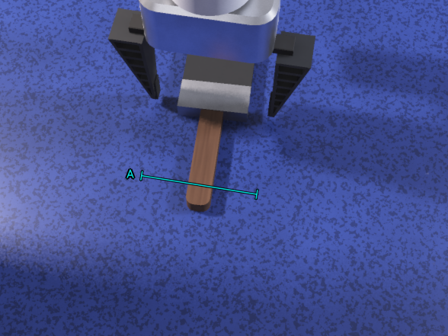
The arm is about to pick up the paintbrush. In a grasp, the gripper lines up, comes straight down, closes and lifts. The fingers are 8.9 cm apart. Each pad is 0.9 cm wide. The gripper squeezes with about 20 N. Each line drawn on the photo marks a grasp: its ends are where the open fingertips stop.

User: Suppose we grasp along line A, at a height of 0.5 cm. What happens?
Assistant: It's held firmly, and lifts cleanly.
